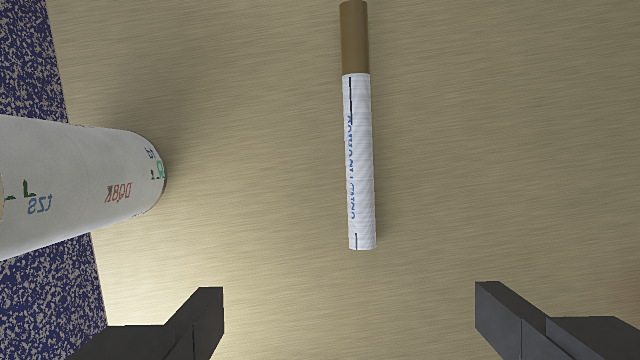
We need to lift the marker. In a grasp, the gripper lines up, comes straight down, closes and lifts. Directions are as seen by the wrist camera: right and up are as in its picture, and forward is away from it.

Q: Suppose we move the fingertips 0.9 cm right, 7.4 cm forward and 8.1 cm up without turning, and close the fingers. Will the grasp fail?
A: No.

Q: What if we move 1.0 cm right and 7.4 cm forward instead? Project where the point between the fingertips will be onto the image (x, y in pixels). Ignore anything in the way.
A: [358, 268]

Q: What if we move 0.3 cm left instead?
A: [342, 307]
